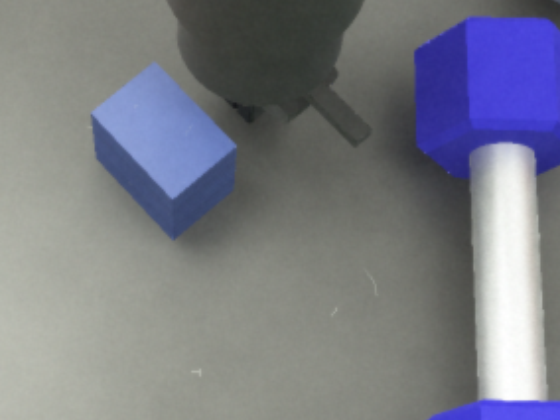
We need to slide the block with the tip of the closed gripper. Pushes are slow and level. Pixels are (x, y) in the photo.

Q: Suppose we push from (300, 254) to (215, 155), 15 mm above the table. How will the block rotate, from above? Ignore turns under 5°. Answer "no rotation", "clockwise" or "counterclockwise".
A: counterclockwise
